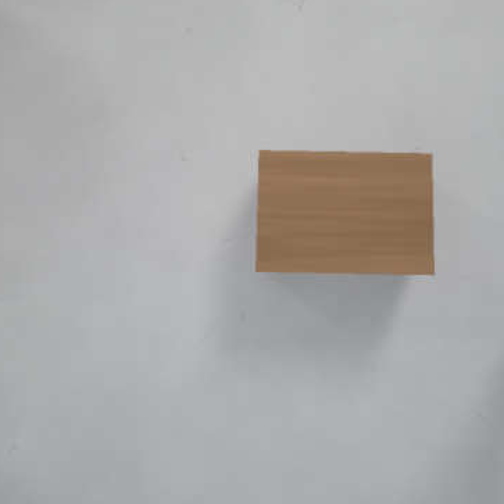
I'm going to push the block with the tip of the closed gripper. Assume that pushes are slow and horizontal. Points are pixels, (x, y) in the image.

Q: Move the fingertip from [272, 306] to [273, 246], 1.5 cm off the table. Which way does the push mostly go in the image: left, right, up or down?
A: up

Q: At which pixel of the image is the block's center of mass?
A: [340, 215]

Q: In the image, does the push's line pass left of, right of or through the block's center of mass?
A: Left of it

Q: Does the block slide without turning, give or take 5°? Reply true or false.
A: false
